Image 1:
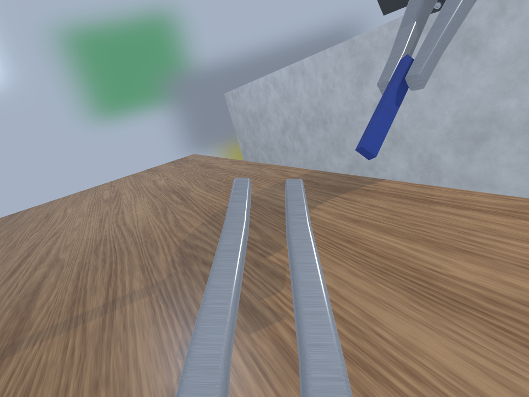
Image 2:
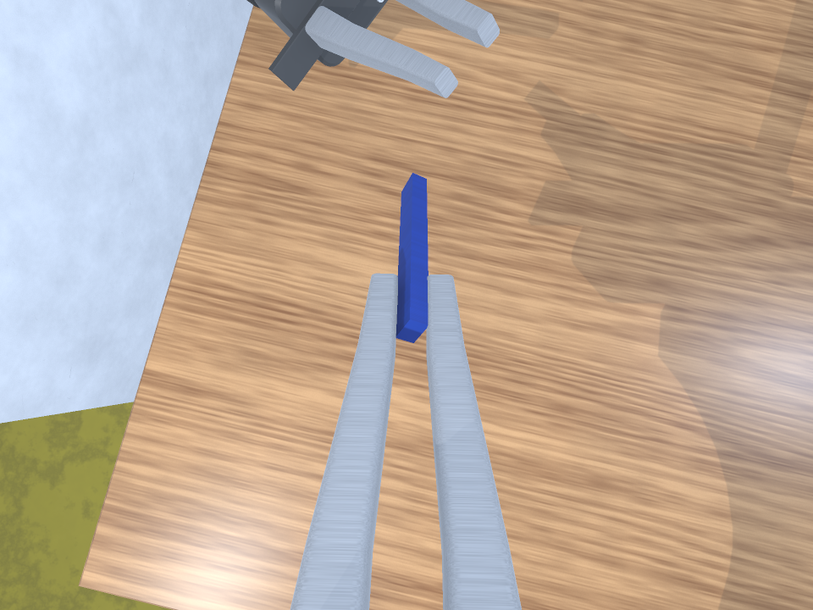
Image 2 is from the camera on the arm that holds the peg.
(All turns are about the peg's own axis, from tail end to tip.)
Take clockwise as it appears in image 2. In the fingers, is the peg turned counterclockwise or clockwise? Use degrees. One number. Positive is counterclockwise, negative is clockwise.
-26
